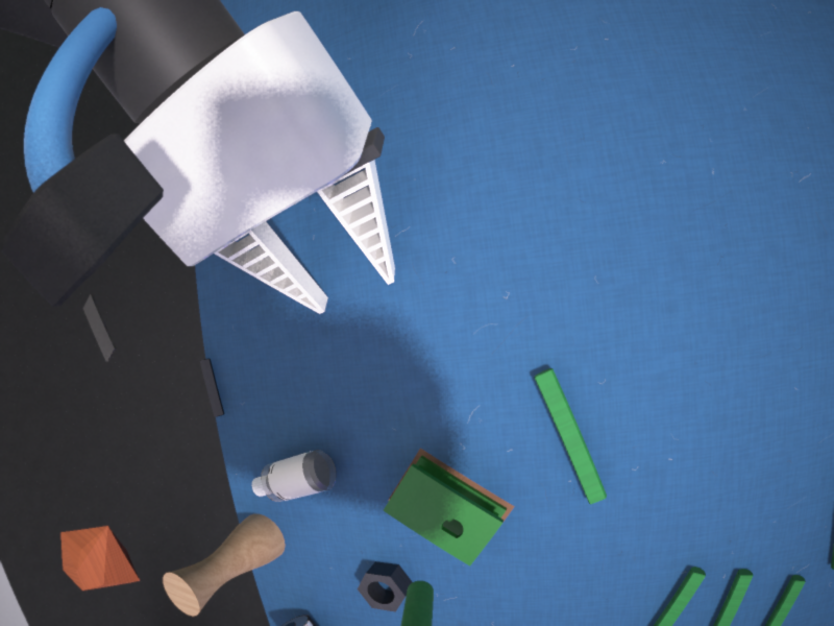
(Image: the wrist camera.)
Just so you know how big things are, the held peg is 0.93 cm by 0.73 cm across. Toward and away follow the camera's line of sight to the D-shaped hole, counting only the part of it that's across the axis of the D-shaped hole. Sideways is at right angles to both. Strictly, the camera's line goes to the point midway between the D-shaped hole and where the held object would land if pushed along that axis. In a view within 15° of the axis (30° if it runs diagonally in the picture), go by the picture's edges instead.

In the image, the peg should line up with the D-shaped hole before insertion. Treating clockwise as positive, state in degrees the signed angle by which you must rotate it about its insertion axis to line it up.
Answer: +29°

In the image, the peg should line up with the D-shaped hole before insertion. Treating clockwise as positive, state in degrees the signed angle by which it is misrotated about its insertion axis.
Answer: -29°

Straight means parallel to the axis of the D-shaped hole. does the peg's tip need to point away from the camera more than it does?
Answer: no

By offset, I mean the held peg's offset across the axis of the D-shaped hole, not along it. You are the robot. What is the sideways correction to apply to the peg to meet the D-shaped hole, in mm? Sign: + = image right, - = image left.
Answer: -1 mm

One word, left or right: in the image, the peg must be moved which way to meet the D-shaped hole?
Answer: left

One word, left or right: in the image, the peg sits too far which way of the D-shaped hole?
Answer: right

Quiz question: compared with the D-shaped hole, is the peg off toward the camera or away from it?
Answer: Toward it

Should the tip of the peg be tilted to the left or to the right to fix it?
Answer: The tip should be tilted to the right.

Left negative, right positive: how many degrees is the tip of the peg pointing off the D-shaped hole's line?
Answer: -10°
